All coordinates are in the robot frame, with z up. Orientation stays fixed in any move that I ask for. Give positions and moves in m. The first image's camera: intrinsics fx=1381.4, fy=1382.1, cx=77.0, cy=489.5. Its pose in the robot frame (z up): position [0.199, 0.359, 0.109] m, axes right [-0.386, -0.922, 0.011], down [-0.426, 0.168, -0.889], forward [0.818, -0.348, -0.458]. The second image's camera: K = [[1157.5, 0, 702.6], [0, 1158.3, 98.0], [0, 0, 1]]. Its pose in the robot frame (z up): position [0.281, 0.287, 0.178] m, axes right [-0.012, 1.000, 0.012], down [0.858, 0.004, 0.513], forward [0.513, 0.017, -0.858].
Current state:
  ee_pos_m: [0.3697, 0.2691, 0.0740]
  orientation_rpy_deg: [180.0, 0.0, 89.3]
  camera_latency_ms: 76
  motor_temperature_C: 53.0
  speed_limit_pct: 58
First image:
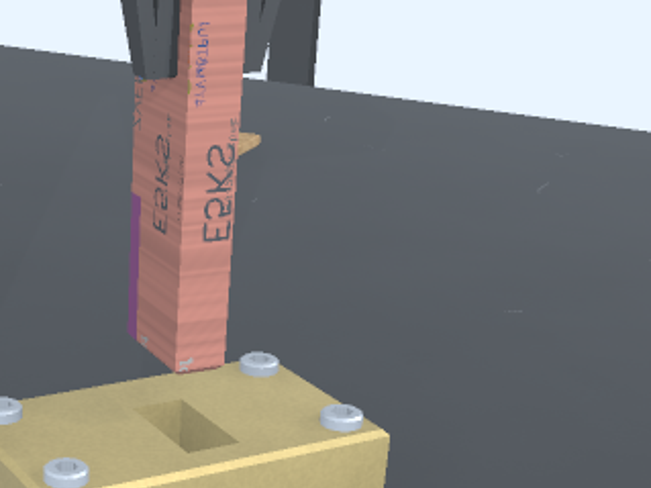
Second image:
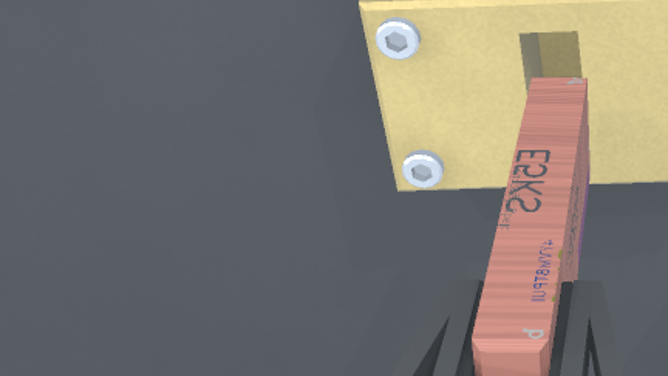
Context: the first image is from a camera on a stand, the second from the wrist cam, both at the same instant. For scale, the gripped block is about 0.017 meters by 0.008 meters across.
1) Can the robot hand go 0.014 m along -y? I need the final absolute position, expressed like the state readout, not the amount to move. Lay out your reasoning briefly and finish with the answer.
Now at [0.3697, 0.2691, 0.0740]
Move by [0.0000, -0.0140, 0.0000]
x: 0.3697 + 0.0000 = 0.3697
y: 0.2691 - 0.0140 = 0.2551
z: 0.0740 + 0.0000 = 0.0740
So: [0.3697, 0.2551, 0.0740]
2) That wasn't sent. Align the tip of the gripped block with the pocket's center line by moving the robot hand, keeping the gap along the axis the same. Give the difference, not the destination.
[0.0001, -0.0024, 0.0000]
